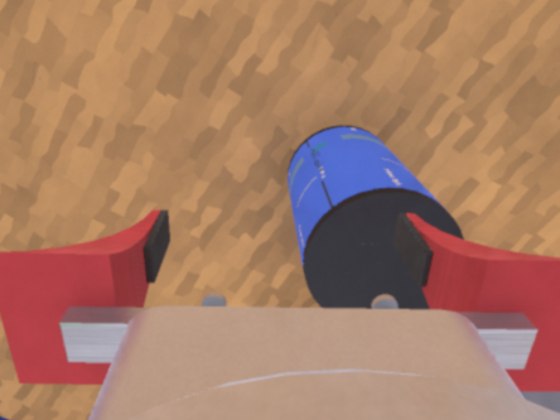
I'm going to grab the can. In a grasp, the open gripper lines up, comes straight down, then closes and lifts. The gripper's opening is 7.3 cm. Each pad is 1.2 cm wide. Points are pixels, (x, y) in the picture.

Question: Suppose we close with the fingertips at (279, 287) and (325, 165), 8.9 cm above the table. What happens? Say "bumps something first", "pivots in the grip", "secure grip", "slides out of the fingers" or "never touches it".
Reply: slides out of the fingers
